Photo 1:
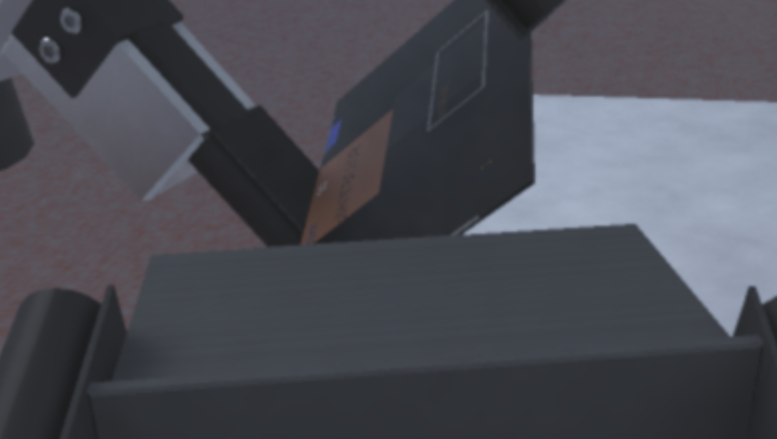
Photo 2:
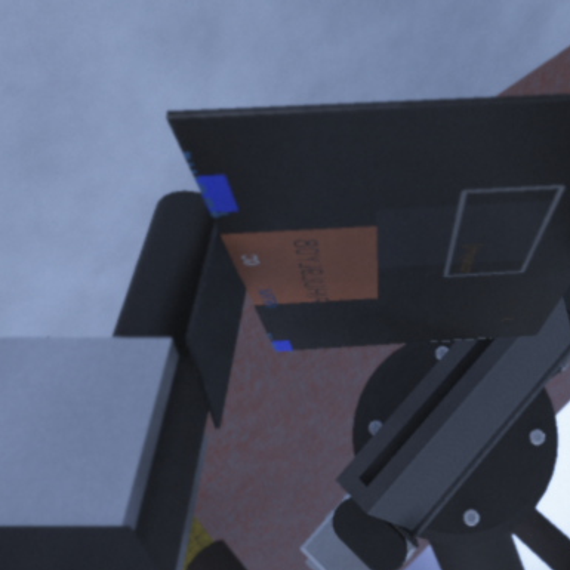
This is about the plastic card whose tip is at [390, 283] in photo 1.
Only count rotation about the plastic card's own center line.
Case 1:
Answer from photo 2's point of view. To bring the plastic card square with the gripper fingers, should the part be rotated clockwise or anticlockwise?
clockwise
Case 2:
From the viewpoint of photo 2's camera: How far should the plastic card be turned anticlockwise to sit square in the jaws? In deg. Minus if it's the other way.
-4
